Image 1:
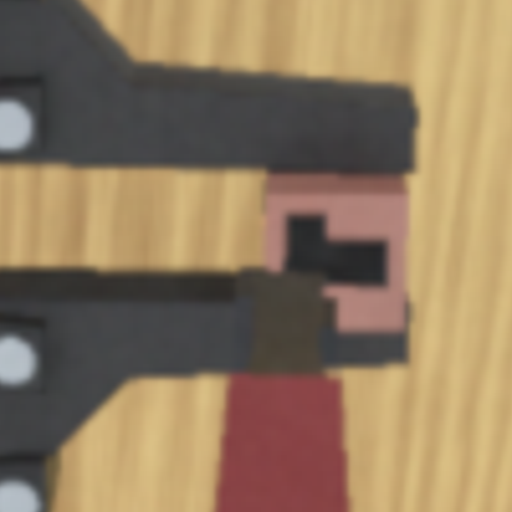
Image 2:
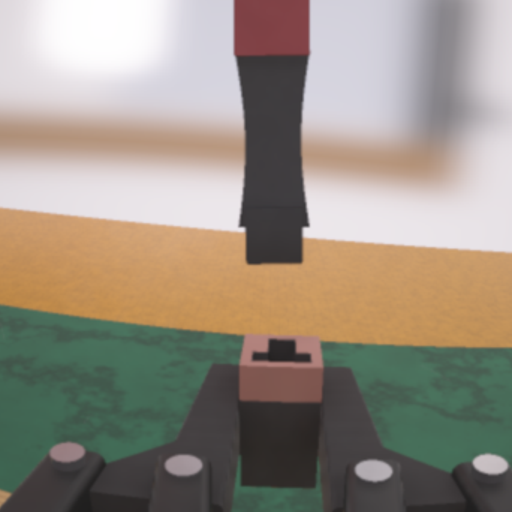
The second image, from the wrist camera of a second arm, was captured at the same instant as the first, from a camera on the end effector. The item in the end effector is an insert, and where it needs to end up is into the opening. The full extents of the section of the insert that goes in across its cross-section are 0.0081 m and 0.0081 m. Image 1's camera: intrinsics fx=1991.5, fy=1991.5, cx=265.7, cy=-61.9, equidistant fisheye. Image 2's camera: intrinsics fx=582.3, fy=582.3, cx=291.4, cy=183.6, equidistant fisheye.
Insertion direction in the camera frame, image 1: [0.00, -0.17, 0.99]
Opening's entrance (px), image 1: [335, 263]
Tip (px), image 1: [286, 313]
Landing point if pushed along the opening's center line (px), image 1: [284, 247]
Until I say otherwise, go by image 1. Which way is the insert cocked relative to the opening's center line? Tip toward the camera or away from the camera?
Away
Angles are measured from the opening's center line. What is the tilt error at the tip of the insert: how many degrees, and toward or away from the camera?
2° away from the camera
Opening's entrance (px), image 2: [281, 350]
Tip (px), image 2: [275, 257]
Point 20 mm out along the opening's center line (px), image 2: [285, 232]
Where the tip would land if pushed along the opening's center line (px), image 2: [272, 361]
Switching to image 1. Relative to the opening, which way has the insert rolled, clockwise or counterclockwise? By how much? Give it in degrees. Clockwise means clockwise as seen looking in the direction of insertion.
0°
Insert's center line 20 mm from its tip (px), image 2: [273, 122]
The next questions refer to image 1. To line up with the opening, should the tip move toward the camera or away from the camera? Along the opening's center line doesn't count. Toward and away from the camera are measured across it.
Away
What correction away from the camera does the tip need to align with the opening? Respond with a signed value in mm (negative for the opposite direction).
2
